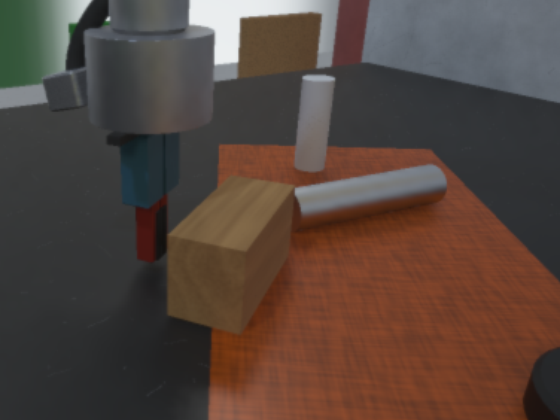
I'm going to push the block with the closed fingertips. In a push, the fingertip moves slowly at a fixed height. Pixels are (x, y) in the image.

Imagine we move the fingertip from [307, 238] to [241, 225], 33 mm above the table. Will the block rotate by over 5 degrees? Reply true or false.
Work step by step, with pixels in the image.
In the image, it goes mostly left.
The center of mass is at [235, 246]. Projected to the push's height, it's at [235, 239].
The push's line passes above the center of mass.
Pushing left, above the center of mass, turns it counterclockwise.
Answer: true
